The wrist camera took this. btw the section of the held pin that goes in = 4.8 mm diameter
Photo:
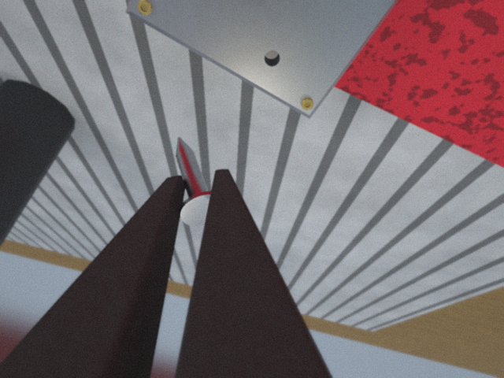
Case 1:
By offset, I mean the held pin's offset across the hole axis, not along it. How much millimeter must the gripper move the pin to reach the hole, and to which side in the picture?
24.7 mm to the right
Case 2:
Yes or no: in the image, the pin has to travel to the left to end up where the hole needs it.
No
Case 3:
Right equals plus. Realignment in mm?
24.7 mm
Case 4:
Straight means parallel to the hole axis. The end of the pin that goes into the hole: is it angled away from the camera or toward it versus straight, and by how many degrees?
Toward the camera, 8°
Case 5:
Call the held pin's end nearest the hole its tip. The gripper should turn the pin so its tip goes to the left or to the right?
So the tip goes to the right.
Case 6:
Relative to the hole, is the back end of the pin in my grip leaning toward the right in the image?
Yes
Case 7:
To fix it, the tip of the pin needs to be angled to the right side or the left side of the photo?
It needs to be angled to the right side.
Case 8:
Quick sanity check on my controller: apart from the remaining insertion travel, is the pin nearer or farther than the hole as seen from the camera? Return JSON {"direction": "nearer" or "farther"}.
{"direction": "farther"}
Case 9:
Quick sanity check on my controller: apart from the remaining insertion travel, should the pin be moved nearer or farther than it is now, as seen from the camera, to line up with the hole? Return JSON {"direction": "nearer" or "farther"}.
{"direction": "nearer"}
